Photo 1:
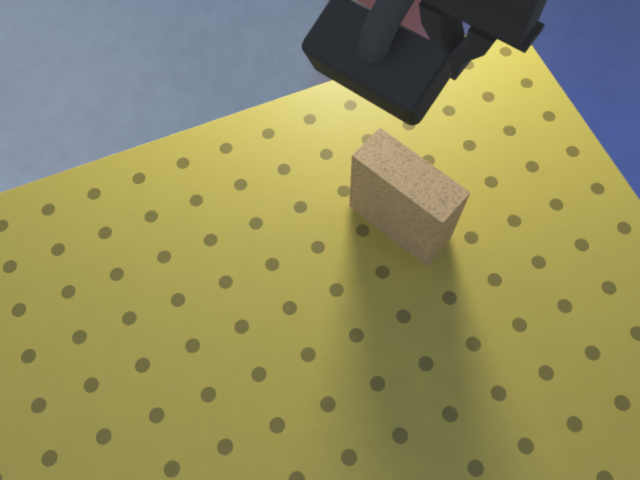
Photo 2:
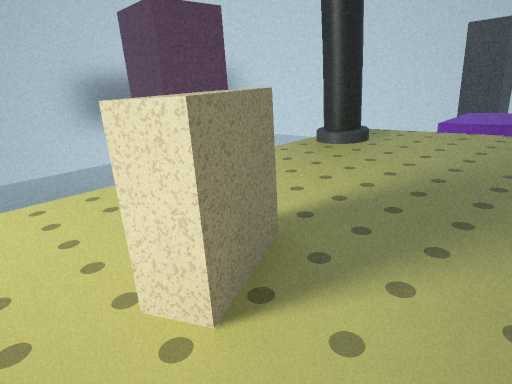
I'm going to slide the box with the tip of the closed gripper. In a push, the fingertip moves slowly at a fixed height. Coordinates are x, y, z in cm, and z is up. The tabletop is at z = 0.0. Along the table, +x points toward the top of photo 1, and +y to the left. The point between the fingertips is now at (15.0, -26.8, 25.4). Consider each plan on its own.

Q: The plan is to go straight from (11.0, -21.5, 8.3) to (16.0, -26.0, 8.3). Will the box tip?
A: Yes

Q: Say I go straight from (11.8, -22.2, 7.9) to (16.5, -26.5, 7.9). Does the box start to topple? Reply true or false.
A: true

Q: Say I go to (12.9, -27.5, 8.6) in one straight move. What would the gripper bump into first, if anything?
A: The box
